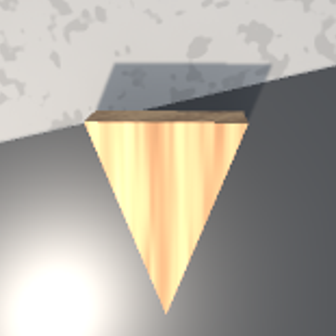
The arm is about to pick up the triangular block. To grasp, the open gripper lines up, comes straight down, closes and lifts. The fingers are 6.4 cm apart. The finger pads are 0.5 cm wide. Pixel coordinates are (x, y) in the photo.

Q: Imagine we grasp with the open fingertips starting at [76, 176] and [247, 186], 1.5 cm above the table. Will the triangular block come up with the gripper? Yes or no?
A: Yes
